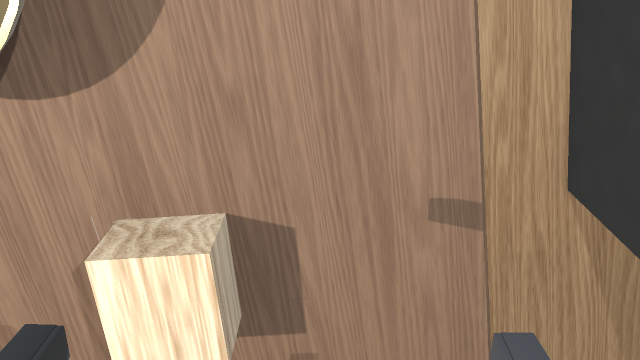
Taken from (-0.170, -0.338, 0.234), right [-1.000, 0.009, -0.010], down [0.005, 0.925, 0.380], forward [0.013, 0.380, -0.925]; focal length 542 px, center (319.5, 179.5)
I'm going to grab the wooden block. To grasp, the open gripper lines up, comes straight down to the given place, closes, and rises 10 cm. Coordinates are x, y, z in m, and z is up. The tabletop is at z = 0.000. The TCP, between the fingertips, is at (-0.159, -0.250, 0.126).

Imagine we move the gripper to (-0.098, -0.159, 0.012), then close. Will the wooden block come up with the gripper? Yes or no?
No

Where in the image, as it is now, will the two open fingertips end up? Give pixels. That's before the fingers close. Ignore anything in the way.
(81, 340) and (286, 344)

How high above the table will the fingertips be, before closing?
0.012 m

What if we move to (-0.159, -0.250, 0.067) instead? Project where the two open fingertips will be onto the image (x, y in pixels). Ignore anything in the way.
(142, 229) and (442, 234)

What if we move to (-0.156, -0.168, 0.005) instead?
(196, 315) and (400, 319)

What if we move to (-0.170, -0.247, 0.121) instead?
(124, 338) and (528, 345)

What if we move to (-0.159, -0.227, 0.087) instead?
(132, 321) and (449, 326)

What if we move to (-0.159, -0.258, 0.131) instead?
(51, 327) and (500, 334)
